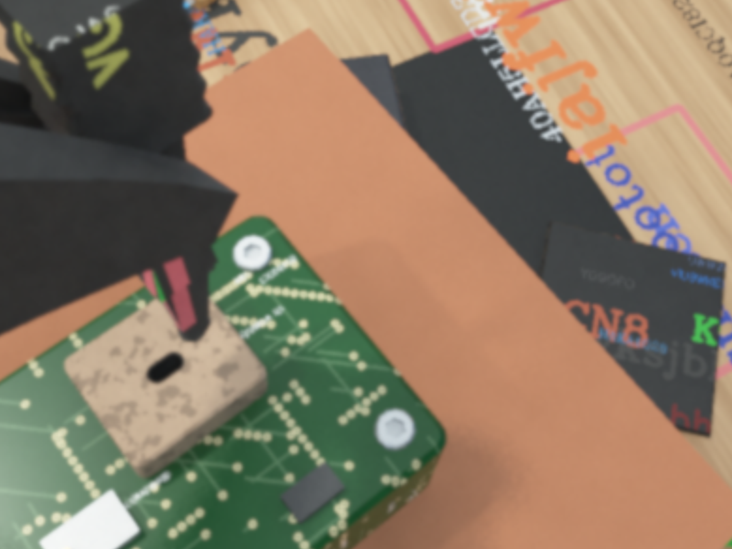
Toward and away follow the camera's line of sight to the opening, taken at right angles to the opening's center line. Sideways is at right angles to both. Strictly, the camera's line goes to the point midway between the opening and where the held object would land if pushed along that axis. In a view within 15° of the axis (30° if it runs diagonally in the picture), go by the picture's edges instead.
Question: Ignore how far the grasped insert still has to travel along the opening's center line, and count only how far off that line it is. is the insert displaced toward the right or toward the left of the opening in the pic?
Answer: toward the right
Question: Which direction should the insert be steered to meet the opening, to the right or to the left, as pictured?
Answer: It should be steered to the left.
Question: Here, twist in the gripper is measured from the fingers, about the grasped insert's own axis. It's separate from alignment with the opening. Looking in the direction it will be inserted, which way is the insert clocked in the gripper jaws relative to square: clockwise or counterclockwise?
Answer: Clockwise
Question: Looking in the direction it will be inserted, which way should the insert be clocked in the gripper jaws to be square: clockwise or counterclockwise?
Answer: Counterclockwise
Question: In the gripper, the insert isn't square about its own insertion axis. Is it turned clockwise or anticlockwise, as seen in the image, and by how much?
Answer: clockwise, 12°
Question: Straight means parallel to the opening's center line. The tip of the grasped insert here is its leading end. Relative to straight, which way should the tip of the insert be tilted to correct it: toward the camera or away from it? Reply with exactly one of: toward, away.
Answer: away
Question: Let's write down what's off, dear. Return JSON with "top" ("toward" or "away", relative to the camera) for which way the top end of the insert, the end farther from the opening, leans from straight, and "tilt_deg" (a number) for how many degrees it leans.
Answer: {"top": "away", "tilt_deg": 5}
